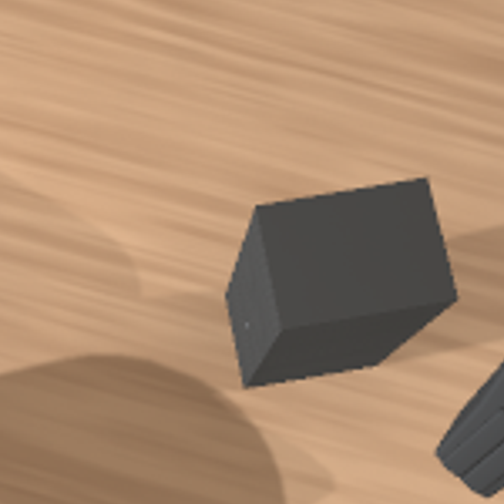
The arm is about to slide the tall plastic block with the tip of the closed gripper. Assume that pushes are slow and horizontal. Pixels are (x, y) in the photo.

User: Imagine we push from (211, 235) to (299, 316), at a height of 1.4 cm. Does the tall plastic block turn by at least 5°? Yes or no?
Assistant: Yes
